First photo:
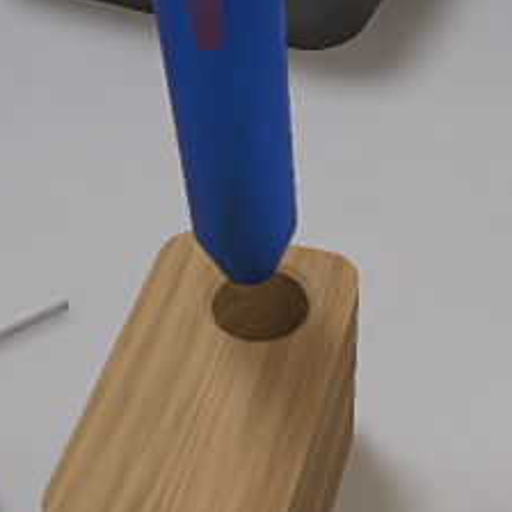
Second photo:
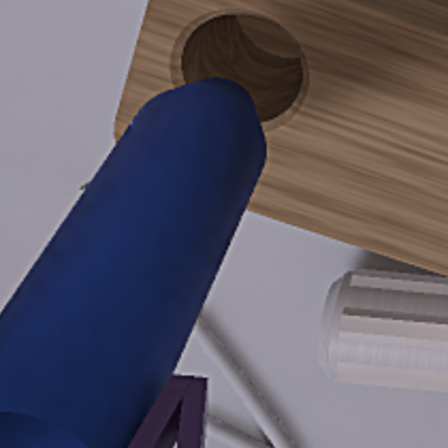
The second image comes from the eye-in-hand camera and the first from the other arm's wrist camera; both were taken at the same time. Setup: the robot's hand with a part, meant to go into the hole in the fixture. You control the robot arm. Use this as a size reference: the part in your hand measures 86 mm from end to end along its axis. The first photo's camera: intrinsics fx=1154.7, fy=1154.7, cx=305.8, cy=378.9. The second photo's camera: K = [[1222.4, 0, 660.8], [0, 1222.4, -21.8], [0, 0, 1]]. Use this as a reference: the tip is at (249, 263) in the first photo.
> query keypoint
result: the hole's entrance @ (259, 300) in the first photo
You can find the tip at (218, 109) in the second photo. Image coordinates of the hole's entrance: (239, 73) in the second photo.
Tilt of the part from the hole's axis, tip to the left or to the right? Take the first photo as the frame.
right

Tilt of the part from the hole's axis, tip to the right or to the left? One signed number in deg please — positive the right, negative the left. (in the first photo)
+2

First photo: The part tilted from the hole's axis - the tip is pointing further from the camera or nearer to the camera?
further

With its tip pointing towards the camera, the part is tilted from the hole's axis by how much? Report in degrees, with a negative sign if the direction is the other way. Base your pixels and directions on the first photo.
-4

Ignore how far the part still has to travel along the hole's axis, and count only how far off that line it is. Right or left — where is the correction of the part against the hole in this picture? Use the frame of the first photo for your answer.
Right

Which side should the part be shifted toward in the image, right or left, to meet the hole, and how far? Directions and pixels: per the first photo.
Right, 1.7 mm

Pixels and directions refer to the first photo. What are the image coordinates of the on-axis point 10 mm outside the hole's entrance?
(258, 268)

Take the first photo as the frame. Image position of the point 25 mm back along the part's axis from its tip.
(239, 178)

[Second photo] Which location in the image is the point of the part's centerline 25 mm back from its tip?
(176, 186)

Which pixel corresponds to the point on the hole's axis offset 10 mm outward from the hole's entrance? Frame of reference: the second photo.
(221, 96)

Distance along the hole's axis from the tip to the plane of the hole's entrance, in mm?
11.4 mm

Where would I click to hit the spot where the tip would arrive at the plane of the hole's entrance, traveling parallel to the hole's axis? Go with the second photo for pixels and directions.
(239, 81)

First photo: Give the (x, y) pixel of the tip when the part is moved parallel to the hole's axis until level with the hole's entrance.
(252, 300)
